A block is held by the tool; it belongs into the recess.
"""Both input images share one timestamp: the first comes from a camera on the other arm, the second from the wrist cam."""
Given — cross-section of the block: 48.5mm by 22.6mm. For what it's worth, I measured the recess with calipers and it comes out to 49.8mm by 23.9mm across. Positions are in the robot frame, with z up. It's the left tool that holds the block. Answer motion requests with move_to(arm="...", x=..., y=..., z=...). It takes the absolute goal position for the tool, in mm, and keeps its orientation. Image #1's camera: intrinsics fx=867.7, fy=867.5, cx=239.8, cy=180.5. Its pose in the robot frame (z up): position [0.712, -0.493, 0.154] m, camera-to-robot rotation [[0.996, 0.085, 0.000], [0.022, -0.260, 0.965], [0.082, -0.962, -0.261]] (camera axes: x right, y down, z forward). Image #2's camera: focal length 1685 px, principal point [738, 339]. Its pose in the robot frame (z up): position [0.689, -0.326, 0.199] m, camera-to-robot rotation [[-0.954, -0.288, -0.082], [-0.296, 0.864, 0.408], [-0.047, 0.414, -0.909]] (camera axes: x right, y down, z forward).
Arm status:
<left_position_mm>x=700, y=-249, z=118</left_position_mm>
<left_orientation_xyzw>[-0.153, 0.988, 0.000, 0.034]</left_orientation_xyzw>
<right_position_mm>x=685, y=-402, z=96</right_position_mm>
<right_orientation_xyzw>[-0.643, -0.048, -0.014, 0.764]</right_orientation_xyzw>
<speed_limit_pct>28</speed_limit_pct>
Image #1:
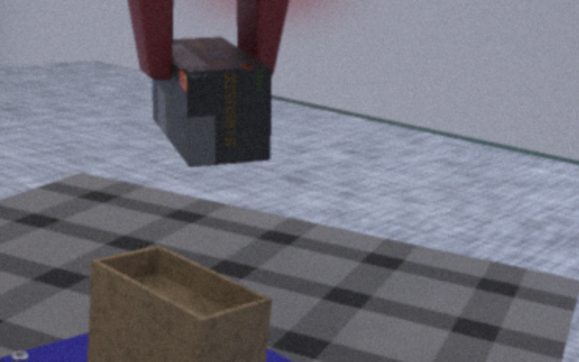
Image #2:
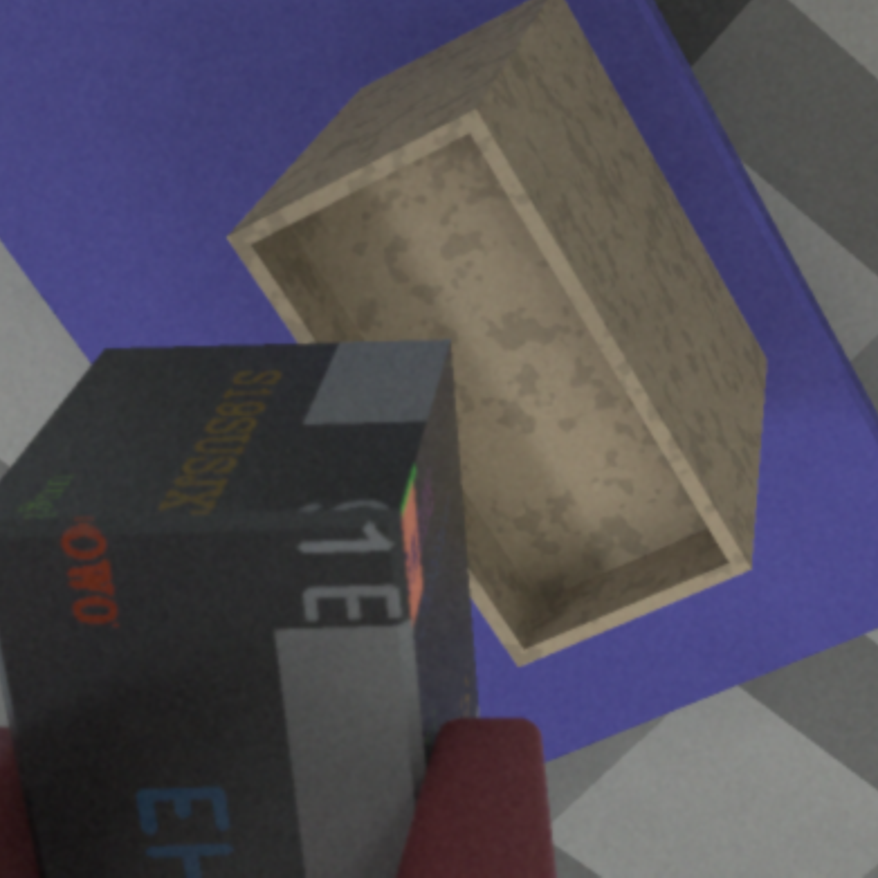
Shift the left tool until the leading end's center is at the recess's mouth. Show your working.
Now at x=700, y=-249, z=118
Move by x=-6, y=1, z=-44
x: 700 - 6 = 694
y: -249 + 1 = -248
z: 118 - 44 = 74
So: move_to(arm="left", x=694, y=-248, z=74)
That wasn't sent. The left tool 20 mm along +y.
move_to(arm="left", x=700, y=-229, z=118)
